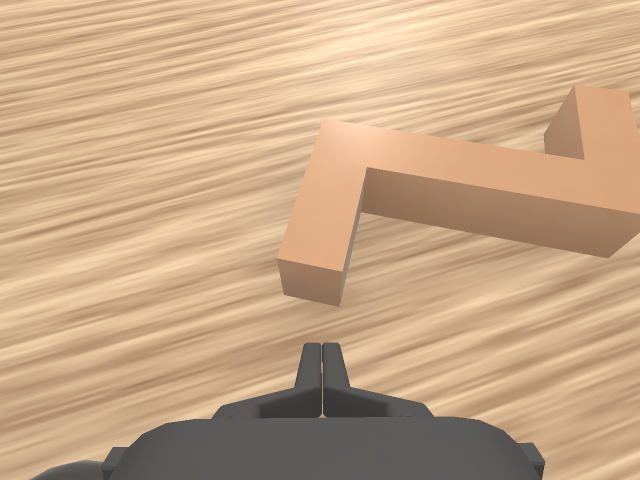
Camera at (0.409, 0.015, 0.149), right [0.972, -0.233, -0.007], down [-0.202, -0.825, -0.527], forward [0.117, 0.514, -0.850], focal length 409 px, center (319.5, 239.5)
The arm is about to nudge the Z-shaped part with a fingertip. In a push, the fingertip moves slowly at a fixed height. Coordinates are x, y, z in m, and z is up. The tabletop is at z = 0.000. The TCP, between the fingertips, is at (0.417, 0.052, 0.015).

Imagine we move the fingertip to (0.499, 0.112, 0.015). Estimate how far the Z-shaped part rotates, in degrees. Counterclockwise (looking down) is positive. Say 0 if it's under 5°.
0
